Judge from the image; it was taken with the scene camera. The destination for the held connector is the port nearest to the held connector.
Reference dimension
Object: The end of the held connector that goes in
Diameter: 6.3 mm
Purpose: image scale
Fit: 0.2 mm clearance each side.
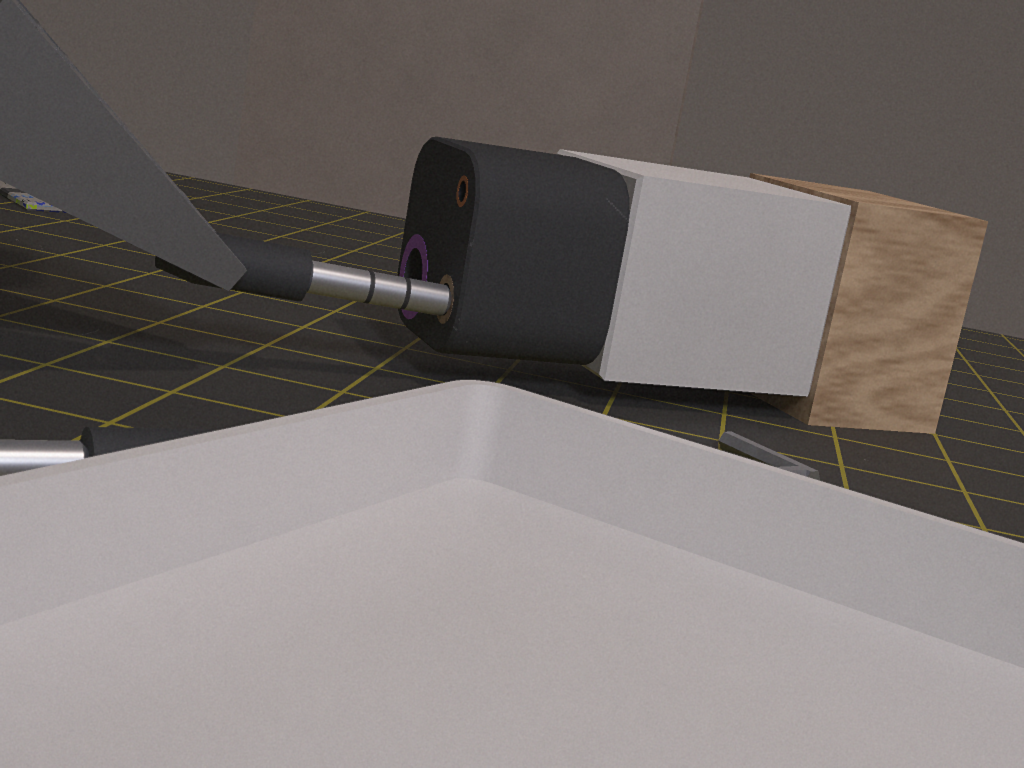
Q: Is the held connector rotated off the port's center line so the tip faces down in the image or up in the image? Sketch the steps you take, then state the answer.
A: Tip at [447, 301]
30 mm back along its center line: [303, 275]
If it were straight, that would be at [302, 286]
The difference has a component of 11.4 px up in the image
At about 5.18 px/mm, that's 11.4 / 5.18 = 2.2 mm
Its back end leans asin(2.2 / 30) = 4° that way, so its tip points down in the image
So: Down

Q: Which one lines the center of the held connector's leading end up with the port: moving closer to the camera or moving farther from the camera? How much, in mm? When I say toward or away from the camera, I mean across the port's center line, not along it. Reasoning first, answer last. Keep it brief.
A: Tip at [447, 301], port at [444, 299]
Gap along the axis ≈ 0.3 mm
Pushed straight in, it lands at [448, 301]
Its miss has a component of 3.9 px closer to the camera
Scale that way ≈ 1.68 px/mm
Offset = 3.9 / 1.68 = 2.3 mm
So: Farther, 2.3 mm
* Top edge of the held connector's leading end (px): [449, 290]
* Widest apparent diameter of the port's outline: 33 px
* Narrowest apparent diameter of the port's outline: 11 px
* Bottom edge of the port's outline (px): [443, 315]
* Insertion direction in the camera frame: [0.92, 0.07, 0.39]
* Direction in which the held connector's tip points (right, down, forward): [0.91, 0.14, 0.40]
